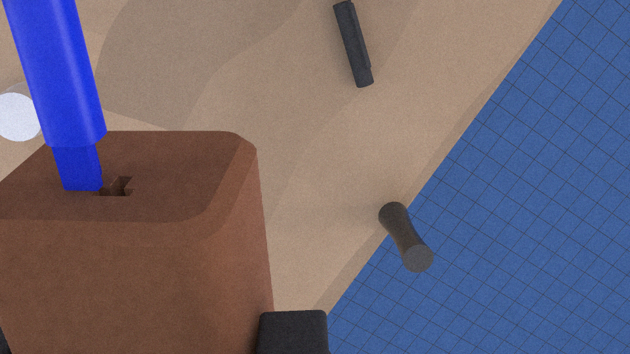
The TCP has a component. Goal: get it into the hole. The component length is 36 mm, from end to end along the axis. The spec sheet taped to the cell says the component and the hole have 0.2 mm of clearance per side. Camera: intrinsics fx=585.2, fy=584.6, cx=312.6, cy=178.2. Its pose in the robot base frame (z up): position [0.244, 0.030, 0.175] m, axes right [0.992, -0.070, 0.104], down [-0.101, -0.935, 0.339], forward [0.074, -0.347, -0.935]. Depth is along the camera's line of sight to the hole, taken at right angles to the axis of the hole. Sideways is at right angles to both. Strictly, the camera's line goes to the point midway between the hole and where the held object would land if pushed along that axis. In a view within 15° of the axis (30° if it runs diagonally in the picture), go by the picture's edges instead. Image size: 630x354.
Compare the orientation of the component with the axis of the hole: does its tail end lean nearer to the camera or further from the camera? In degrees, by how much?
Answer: 0°

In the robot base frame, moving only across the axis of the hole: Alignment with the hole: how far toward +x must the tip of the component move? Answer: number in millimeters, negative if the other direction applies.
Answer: 4

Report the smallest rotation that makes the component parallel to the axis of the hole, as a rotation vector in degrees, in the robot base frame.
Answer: [0, 0, 0]

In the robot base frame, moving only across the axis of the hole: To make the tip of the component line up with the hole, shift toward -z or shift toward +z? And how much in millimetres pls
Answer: +z, 1 mm

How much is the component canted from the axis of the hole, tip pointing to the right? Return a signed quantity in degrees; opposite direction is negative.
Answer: 0

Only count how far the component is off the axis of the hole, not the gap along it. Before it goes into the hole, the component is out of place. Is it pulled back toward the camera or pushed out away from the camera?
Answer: Pushed out

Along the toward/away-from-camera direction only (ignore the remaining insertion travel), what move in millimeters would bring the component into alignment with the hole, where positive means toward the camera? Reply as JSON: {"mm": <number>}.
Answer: {"mm": 2}

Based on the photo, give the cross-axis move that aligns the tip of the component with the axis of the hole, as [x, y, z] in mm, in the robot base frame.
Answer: [3.6, -0.2, 1.3]
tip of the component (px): (89, 182)
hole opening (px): (117, 185)

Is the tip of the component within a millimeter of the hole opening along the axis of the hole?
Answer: yes
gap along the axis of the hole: 0 mm
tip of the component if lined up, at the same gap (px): (117, 184)
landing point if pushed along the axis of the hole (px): (89, 183)
